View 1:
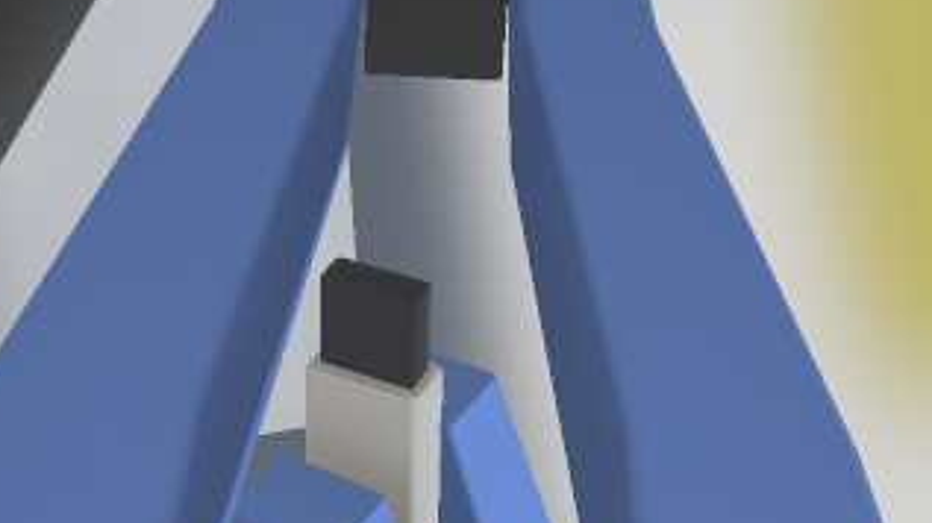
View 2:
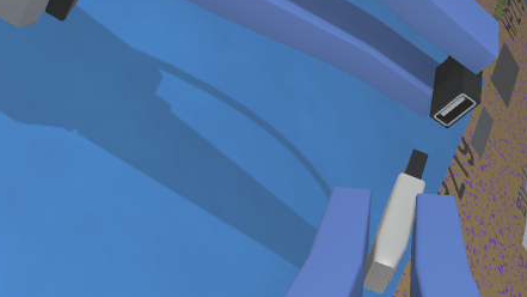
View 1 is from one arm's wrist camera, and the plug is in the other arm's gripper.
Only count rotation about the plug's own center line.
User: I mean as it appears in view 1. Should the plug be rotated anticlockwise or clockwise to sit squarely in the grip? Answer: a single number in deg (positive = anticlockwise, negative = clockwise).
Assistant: -14

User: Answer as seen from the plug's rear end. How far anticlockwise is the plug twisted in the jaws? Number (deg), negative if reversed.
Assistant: -14
